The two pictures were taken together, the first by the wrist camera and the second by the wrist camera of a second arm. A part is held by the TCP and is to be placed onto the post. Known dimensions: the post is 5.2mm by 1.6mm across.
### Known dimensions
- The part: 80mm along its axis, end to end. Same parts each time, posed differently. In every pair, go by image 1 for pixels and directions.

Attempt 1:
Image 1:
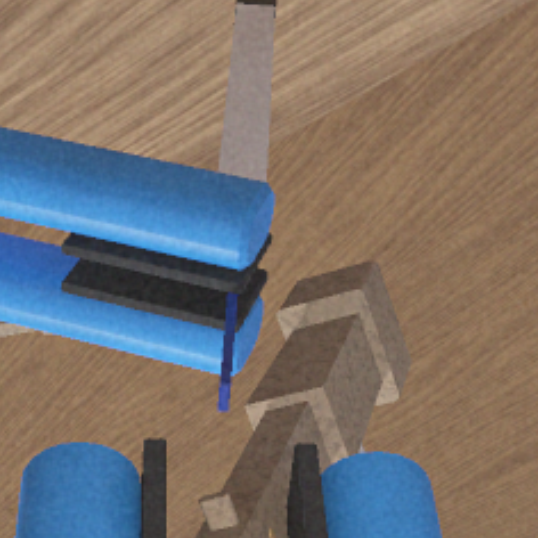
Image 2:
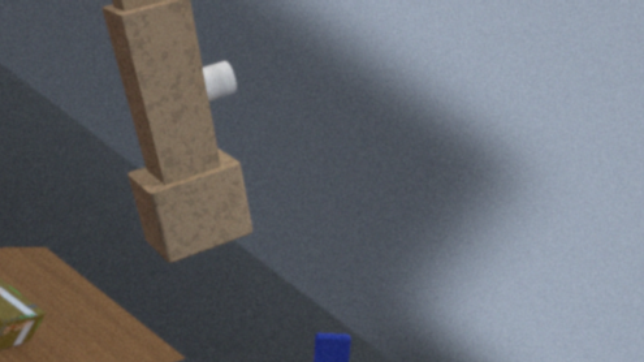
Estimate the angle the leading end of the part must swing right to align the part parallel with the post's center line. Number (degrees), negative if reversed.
-12
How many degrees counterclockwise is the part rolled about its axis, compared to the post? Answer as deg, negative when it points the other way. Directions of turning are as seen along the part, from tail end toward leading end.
+26
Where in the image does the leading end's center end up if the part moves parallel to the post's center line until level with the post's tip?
x=351, y=281
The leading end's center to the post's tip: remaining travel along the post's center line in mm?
9.9 mm

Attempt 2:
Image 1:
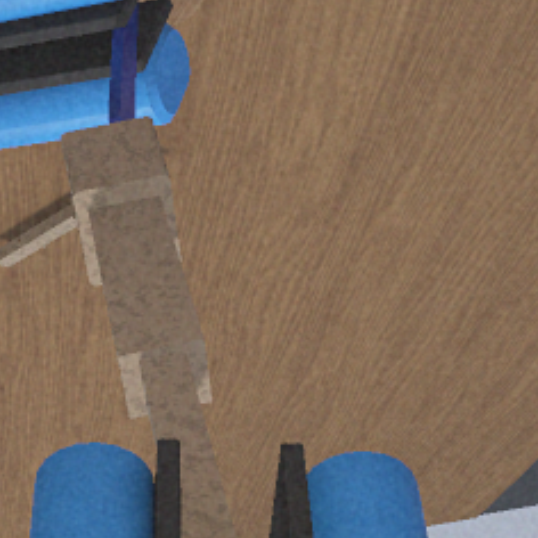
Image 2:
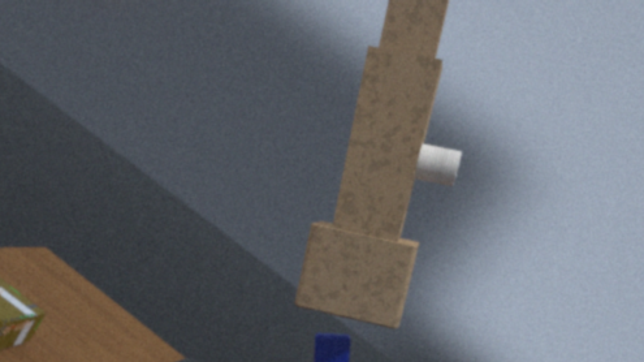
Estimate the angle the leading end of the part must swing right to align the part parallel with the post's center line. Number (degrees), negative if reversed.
+11
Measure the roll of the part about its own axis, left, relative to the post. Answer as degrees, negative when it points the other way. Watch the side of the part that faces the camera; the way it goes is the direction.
-12
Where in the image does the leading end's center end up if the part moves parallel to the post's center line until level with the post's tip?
x=114, y=152
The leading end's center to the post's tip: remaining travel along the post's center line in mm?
4.1 mm

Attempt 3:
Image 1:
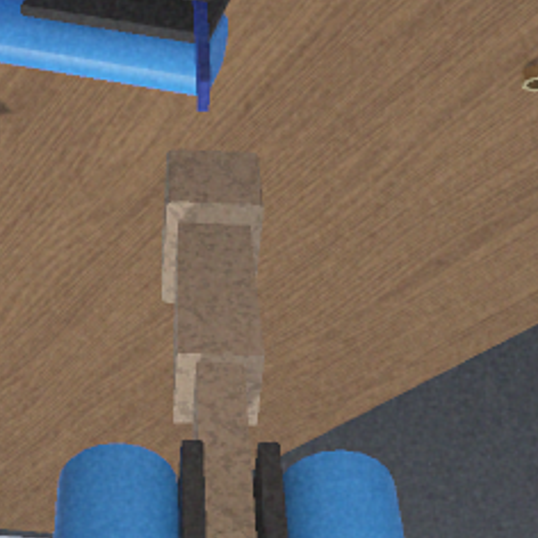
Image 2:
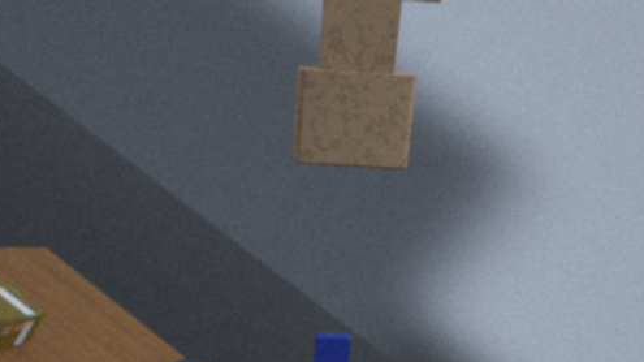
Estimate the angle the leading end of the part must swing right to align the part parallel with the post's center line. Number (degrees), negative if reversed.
0
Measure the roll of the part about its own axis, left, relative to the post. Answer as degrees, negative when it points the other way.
0
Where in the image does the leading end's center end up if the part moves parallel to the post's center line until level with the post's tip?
x=204, y=96
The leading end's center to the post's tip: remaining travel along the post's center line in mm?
25.4 mm

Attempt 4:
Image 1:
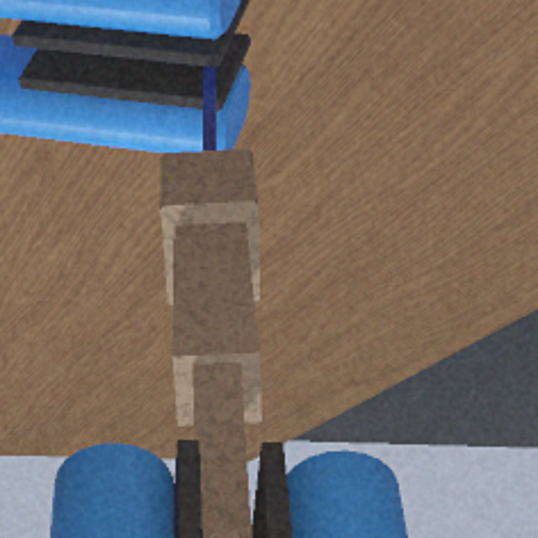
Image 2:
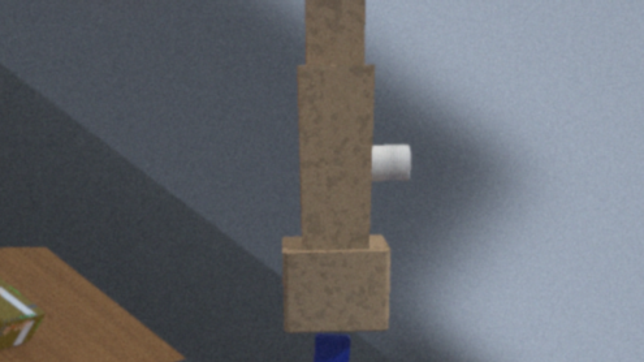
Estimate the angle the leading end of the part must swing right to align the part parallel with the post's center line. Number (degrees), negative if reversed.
+2
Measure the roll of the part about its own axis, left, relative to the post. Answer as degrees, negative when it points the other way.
0
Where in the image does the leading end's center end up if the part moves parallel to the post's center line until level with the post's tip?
x=209, y=189
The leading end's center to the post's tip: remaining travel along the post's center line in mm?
2.1 mm

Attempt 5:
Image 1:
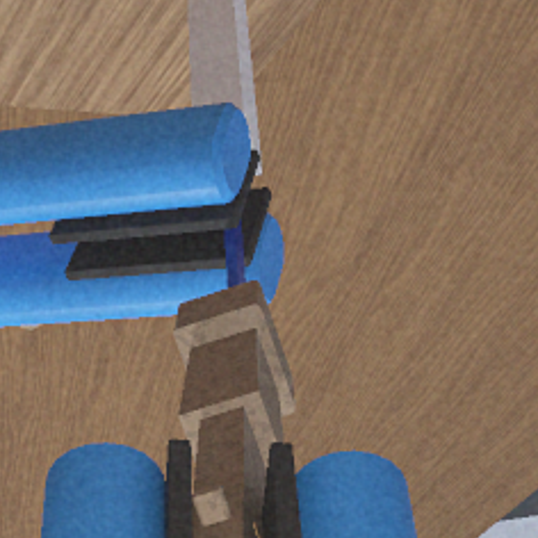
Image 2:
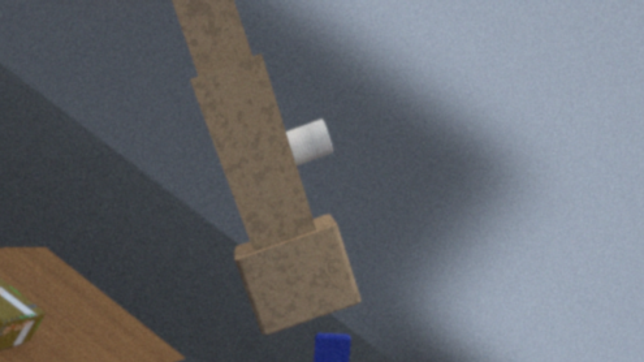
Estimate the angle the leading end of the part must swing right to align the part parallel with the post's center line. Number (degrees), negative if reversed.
-1
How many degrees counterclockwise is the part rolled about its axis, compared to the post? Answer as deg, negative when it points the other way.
+3
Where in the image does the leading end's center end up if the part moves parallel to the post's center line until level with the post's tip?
x=234, y=325
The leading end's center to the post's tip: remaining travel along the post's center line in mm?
3.5 mm

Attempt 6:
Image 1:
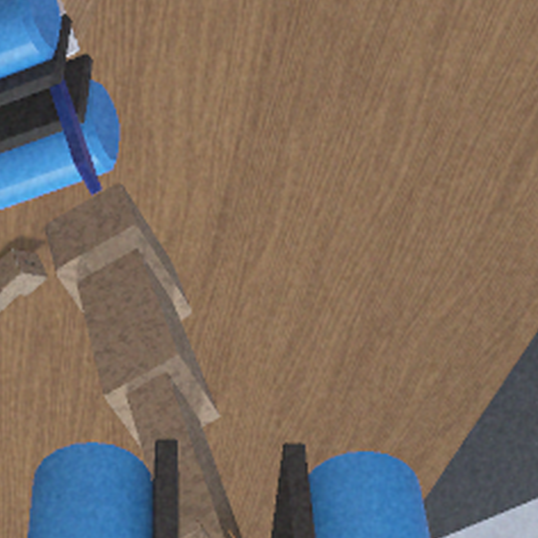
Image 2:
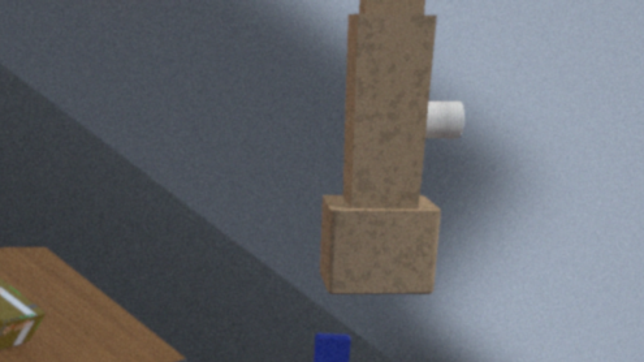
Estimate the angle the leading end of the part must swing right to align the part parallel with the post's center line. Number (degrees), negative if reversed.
0
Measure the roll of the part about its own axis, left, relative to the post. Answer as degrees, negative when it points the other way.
+3
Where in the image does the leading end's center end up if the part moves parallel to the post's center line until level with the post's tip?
x=98, y=213
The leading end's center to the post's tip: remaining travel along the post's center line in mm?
8.5 mm
